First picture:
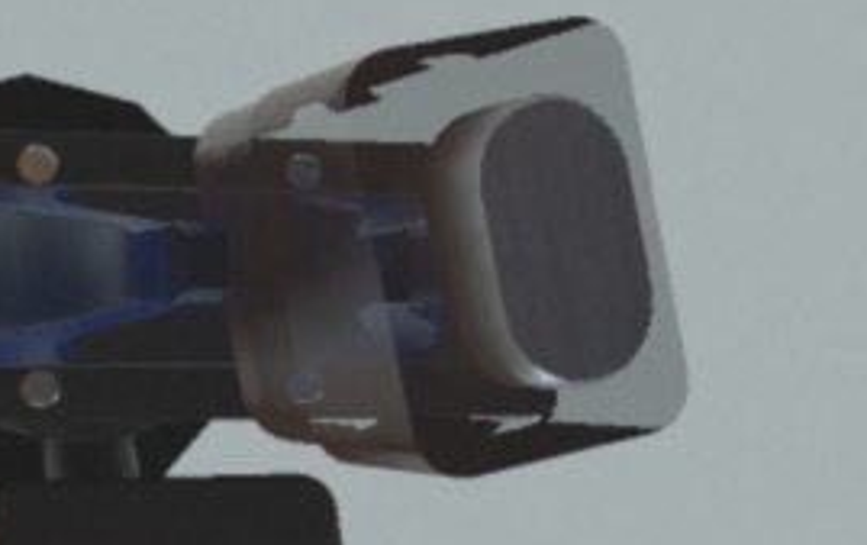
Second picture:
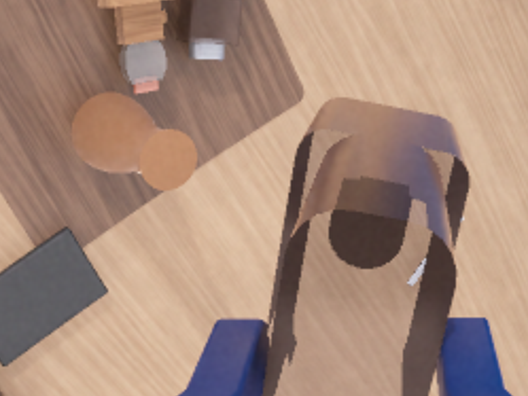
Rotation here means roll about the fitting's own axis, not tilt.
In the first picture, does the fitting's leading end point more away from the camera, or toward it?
toward
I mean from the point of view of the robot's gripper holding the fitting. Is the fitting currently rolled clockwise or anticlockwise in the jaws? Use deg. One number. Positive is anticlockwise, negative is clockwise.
-12
